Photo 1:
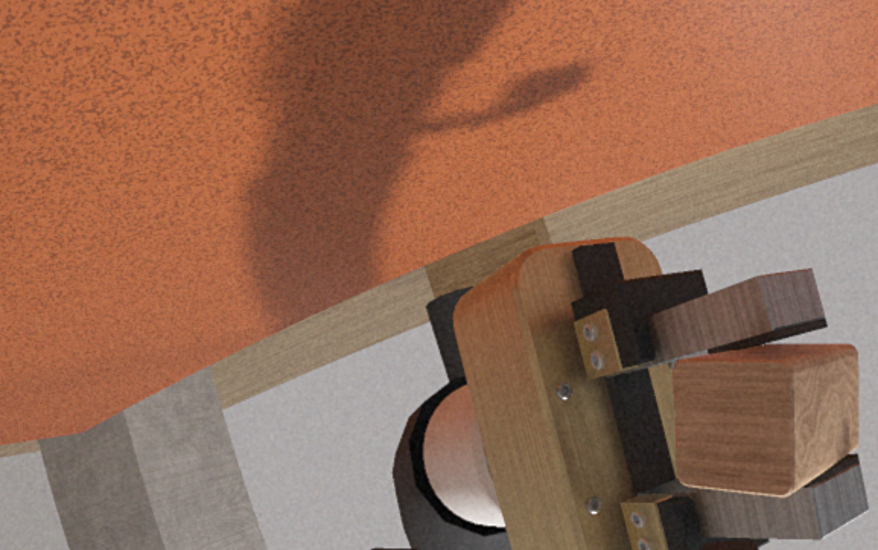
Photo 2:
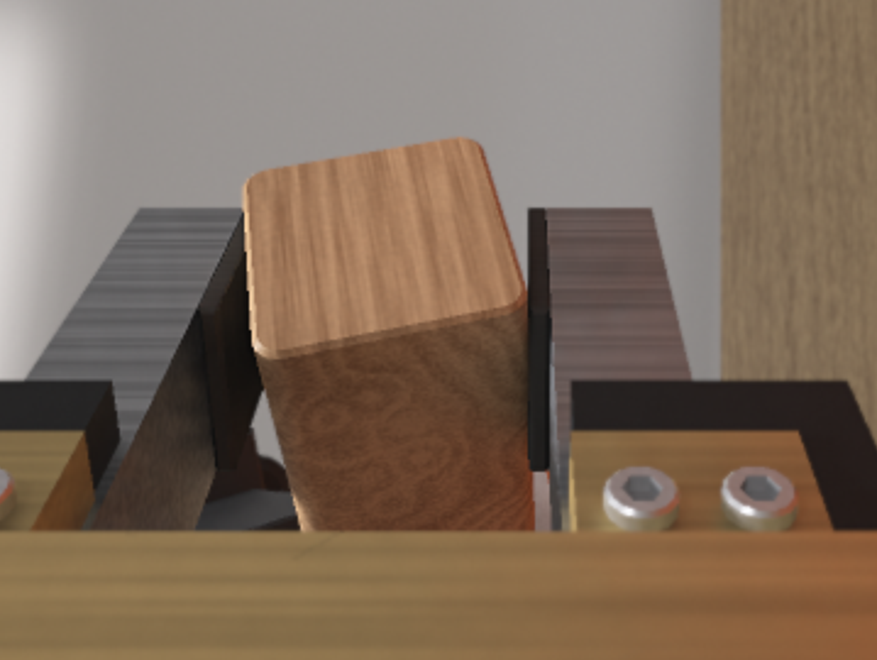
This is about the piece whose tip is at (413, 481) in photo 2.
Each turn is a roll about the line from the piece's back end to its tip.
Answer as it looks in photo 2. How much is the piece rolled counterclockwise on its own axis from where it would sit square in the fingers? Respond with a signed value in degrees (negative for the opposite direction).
13

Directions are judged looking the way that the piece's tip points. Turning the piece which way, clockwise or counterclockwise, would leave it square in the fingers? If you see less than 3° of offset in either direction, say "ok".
clockwise

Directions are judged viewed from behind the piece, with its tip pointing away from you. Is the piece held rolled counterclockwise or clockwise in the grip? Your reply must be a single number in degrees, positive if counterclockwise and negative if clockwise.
13

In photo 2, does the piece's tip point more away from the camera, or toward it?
away

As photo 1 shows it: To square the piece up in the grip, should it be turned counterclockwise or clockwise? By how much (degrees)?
13° counterclockwise
